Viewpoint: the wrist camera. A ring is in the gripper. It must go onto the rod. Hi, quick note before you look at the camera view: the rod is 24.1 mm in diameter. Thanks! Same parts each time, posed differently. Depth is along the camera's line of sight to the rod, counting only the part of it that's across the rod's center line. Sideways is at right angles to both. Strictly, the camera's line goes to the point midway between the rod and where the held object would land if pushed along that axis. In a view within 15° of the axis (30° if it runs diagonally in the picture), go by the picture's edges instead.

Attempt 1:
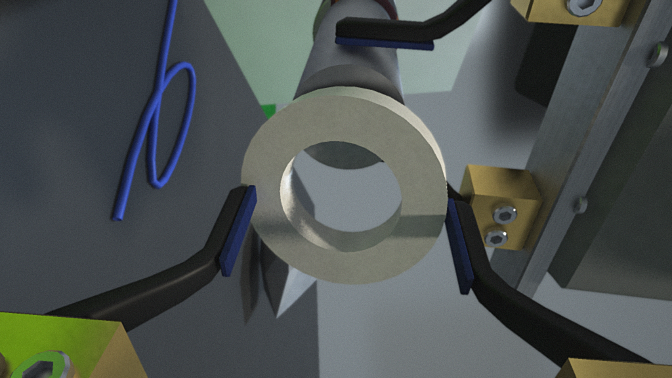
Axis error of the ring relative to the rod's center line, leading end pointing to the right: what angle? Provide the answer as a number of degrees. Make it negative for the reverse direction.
9
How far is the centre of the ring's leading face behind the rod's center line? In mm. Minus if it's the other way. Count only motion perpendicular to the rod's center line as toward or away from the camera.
12.1
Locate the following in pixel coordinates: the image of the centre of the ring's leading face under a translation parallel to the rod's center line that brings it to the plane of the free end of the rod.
(347, 170)
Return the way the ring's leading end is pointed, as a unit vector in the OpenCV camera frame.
[0.21, -0.43, 0.88]

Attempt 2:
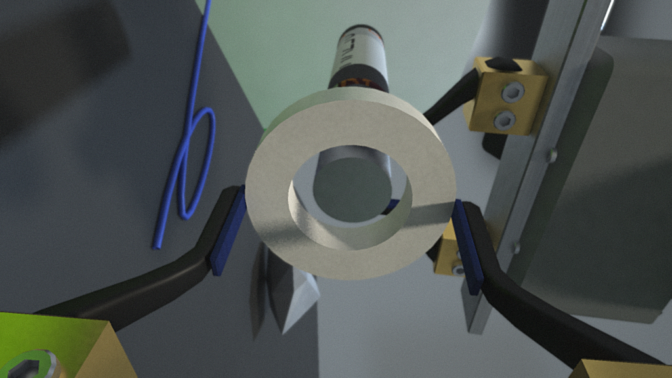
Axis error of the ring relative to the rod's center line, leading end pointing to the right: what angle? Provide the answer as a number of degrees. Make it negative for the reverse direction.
-3
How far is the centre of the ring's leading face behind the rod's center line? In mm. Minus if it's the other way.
-22.1
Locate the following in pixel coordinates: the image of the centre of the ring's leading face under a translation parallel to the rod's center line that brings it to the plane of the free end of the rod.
(353, 125)
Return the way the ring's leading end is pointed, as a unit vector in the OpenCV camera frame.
[0.01, -0.51, 0.86]

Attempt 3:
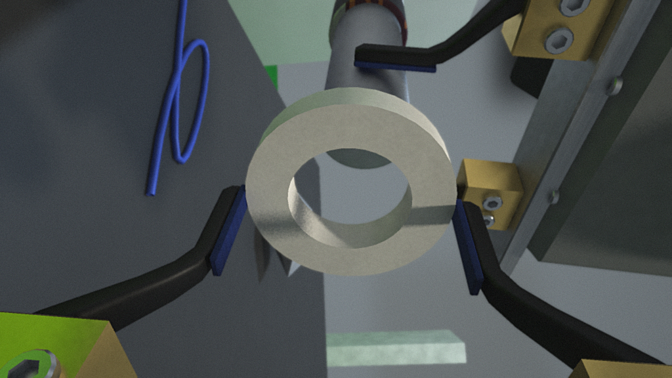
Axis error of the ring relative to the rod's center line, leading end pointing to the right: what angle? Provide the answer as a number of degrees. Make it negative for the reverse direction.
-1
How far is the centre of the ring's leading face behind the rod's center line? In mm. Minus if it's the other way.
-1.9
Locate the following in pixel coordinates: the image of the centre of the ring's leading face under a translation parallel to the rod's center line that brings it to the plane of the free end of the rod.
(354, 126)
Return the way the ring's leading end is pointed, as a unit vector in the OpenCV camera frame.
[0.06, -0.57, 0.82]

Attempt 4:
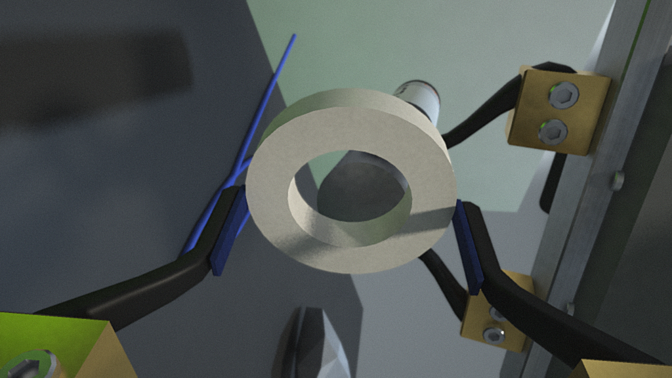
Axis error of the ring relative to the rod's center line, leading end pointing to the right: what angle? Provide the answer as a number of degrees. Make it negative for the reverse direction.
-17
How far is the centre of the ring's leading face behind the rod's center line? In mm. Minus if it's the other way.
-11.5
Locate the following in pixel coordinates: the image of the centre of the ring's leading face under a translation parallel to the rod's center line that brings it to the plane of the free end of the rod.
(364, 159)
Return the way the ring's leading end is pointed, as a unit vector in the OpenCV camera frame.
[0.07, -0.60, 0.80]

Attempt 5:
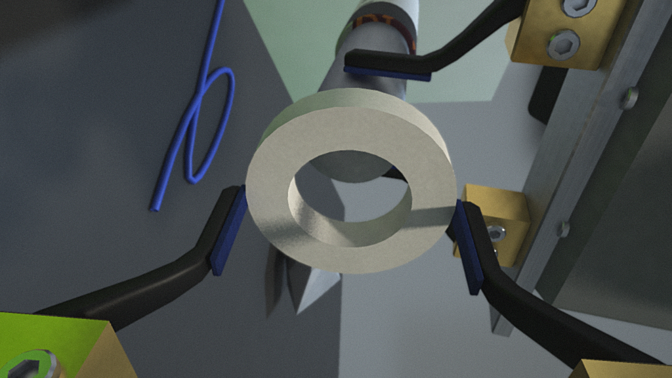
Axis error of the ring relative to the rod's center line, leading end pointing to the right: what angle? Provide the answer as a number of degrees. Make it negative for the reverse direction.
-6
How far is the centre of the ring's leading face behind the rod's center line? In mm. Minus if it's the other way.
1.8
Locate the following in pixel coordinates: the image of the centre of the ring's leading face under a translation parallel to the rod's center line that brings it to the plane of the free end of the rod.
(358, 150)
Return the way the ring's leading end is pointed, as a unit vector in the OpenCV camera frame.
[0.07, -0.60, 0.80]

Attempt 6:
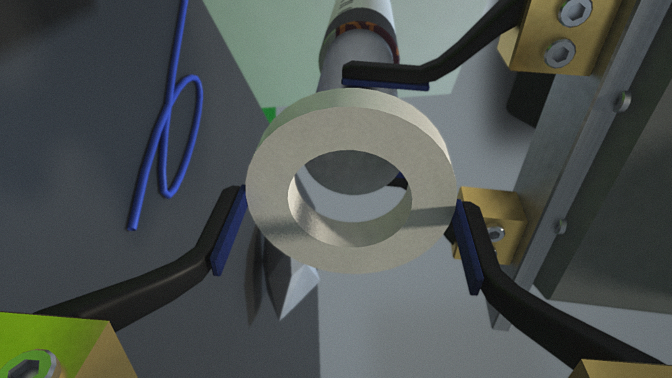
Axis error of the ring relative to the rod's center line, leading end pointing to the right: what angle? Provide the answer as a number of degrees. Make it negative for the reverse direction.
0
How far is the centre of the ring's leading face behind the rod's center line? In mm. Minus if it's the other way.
0.0
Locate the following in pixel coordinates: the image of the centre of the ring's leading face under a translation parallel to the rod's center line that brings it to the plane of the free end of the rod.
(352, 154)
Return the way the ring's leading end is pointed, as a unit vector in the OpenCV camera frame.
[0.07, -0.60, 0.80]

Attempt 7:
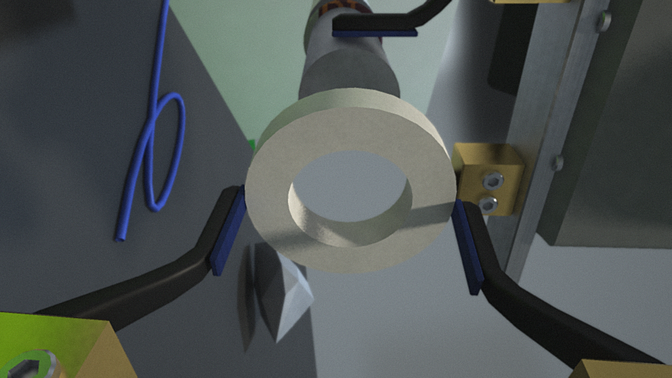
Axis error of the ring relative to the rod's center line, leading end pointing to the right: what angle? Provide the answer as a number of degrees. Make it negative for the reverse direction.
1
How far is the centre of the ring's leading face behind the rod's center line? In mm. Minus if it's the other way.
11.1
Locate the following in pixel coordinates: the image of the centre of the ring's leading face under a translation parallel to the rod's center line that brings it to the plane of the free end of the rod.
(346, 143)
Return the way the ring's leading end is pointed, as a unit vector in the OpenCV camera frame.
[0.00, -0.60, 0.80]
